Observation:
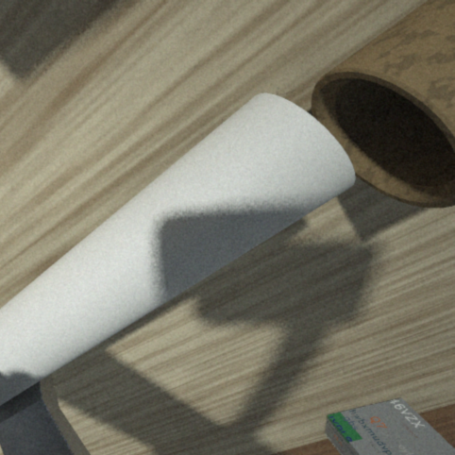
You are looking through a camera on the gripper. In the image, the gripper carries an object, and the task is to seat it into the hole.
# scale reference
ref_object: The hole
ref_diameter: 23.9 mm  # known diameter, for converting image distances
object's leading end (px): [298, 142]
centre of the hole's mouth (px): [376, 142]
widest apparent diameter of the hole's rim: 142 px
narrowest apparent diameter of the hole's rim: 76 px
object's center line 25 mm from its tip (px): [174, 232]
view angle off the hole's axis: 67°
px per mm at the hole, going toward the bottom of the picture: 5.7
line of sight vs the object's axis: 74°
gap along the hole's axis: 10.2 mm
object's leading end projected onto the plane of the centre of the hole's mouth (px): [365, 97]

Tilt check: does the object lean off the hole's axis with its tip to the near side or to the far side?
near side

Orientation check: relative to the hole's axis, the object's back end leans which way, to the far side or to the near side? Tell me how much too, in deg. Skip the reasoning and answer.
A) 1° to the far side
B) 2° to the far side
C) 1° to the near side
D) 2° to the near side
B

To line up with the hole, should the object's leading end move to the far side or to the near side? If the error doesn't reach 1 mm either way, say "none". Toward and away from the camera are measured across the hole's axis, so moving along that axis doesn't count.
far side
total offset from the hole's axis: 10.1 mm
